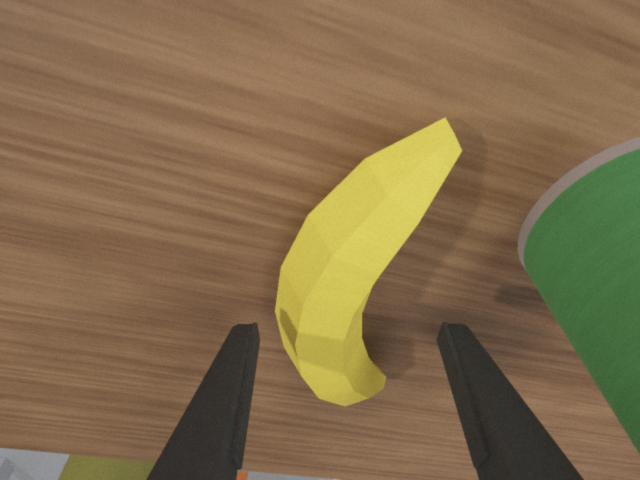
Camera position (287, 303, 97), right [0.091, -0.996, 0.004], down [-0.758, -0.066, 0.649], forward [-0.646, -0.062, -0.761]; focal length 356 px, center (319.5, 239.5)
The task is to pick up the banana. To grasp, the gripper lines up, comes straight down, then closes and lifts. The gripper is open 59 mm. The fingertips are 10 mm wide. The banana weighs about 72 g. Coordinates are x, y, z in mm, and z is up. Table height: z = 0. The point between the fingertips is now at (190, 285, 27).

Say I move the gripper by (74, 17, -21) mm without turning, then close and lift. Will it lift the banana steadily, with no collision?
No

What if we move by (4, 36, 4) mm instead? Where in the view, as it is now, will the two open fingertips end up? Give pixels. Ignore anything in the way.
(139, 328) and (332, 328)
